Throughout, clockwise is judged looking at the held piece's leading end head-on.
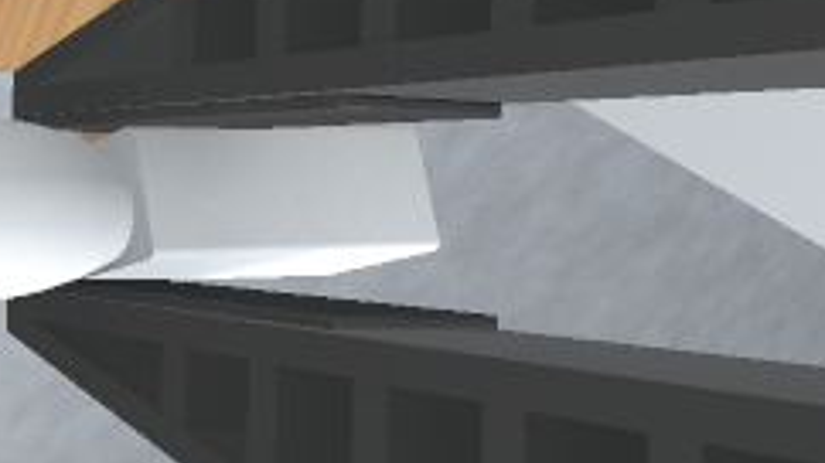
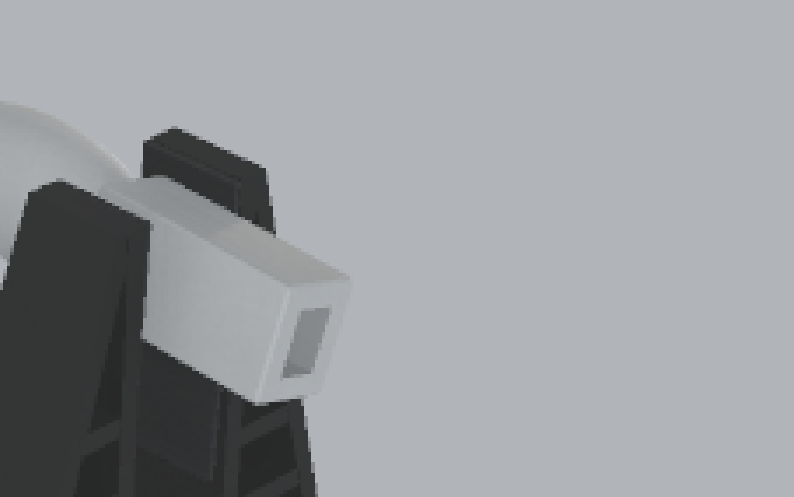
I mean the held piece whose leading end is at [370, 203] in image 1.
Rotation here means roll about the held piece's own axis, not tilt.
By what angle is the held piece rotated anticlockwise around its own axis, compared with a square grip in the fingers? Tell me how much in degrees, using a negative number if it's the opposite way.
-14
